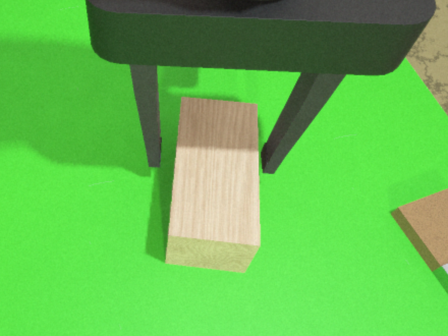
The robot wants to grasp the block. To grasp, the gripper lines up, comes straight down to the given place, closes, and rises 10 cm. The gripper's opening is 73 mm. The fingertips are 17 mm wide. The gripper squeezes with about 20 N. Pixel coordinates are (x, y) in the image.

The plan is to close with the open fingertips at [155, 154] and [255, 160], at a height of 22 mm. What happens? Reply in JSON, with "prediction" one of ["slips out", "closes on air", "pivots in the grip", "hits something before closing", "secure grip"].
{"prediction": "secure grip"}
